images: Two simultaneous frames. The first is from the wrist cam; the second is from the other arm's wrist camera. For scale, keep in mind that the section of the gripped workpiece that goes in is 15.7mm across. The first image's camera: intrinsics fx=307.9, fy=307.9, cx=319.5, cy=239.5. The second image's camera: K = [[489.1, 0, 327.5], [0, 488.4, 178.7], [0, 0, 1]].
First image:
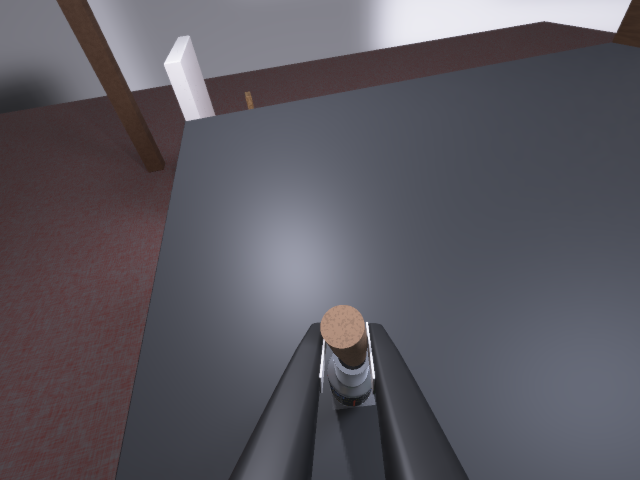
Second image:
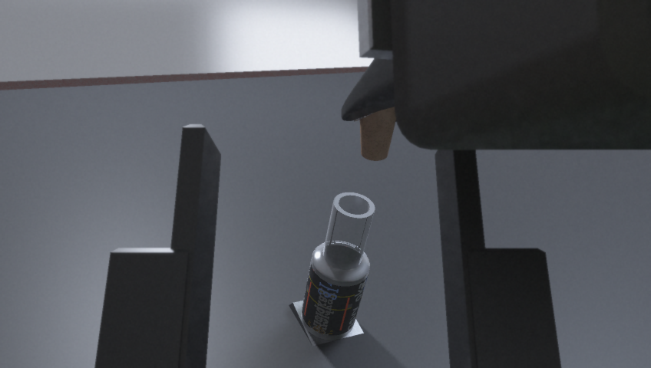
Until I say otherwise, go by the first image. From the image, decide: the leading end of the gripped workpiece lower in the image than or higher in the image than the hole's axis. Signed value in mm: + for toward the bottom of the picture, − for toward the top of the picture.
8.4

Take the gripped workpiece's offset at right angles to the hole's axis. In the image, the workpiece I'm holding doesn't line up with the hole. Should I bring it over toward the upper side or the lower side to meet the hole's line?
upper

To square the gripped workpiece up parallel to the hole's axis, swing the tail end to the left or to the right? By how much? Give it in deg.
right, 8°
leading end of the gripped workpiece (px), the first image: (353, 352)
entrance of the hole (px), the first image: (352, 354)
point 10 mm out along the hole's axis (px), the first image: (352, 349)
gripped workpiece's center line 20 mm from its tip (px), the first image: (347, 338)
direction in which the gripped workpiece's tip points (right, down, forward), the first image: [0.20, 0.58, 0.79]
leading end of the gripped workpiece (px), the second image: (374, 153)
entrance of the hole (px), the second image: (354, 204)
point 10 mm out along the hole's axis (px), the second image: (358, 188)
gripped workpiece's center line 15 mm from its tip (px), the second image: (377, 124)
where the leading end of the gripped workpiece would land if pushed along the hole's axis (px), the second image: (359, 214)
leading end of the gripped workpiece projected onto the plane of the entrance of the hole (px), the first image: (352, 370)
